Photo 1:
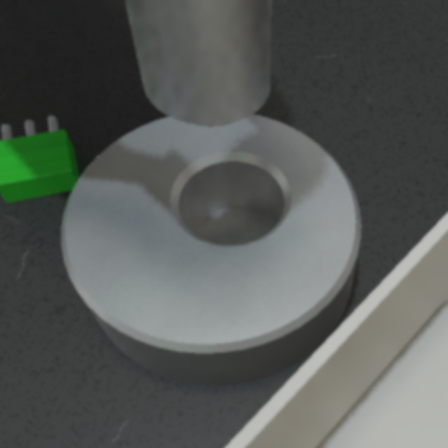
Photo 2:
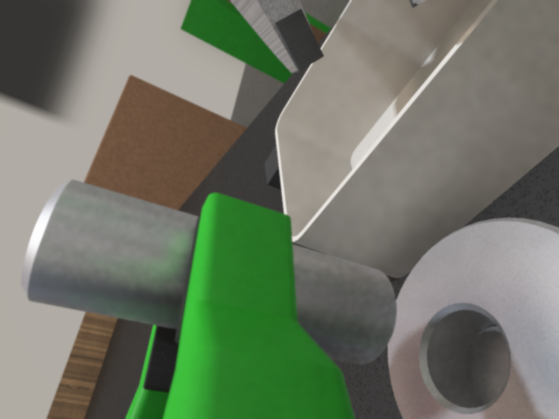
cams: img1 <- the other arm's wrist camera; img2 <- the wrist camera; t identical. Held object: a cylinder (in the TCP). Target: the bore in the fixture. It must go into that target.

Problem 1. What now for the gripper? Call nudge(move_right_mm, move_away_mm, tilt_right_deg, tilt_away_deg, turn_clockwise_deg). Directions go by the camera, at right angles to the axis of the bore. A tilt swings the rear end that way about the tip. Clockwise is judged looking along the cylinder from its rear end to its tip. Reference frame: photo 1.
nudge(1.4, 4.1, -3, -2, 0)
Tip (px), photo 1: (208,88)
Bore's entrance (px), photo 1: (231,197)
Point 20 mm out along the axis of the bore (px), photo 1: (223,146)
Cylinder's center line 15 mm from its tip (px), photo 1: (202,23)
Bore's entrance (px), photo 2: (459,355)
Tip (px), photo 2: (369,315)
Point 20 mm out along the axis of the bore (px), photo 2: (416,343)
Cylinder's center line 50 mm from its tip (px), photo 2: (209,276)
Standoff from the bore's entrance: 41.4 mm
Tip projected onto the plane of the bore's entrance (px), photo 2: (465,343)
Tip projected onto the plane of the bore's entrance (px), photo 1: (228,208)
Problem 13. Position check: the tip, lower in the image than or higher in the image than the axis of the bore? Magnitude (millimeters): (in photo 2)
Higher, 4.1 mm
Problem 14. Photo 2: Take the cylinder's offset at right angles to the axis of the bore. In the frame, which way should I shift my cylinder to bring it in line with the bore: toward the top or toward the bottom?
bottom
